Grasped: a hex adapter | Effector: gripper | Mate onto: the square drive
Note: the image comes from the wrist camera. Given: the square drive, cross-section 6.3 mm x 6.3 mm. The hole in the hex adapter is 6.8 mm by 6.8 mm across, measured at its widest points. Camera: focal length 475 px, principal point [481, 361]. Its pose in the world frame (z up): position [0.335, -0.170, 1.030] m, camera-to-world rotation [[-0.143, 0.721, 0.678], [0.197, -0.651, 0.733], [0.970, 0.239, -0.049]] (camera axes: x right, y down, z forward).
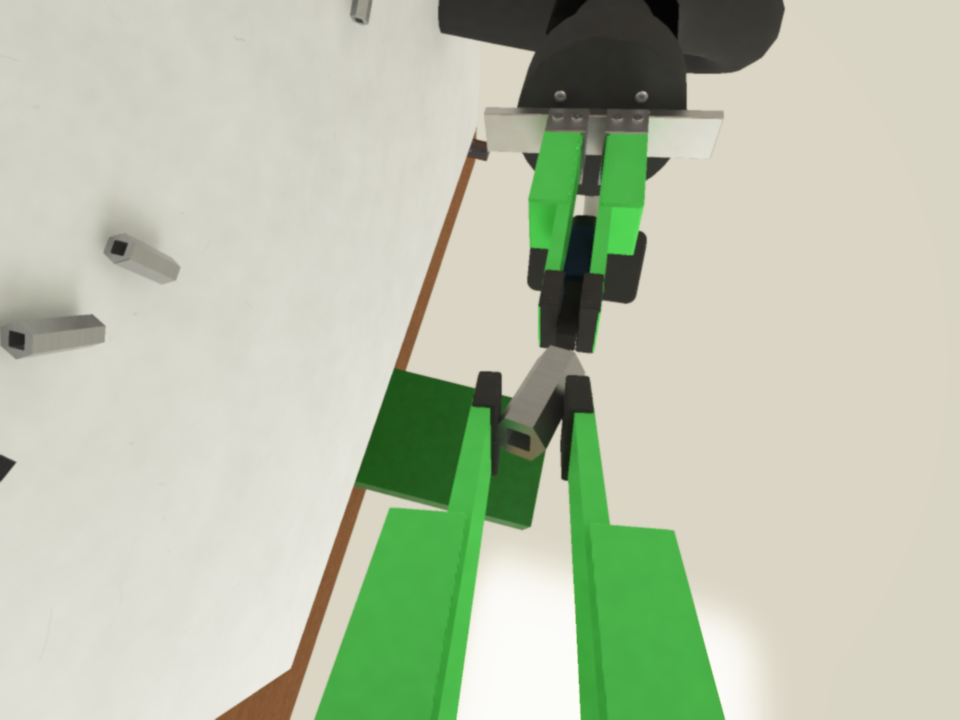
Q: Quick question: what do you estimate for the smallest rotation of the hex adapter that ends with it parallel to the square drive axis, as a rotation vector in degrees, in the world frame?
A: [-14, 0, -3]
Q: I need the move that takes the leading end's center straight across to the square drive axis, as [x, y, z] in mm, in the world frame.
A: [0.0, 0.0, 0.1]
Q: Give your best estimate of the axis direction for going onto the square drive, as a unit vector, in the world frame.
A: [0.00, 1.00, 0.04]
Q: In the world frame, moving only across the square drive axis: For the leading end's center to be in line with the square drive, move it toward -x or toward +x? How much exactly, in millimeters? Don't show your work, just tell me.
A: 0 mm
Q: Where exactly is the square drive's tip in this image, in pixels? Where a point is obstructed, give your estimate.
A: [565, 342]
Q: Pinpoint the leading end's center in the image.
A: [561, 364]
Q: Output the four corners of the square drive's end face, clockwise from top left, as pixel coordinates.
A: [556, 333], [576, 335], [574, 351], [555, 348]
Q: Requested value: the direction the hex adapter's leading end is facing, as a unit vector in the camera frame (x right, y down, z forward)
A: [0.46, -0.60, 0.66]
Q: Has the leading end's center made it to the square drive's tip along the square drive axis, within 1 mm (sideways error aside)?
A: no
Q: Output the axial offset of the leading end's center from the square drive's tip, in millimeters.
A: 11 mm
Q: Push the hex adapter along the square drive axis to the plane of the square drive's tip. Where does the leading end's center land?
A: [565, 342]
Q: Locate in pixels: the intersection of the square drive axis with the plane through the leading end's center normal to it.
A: [561, 365]
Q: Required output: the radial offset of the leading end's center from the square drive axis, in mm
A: 0 mm
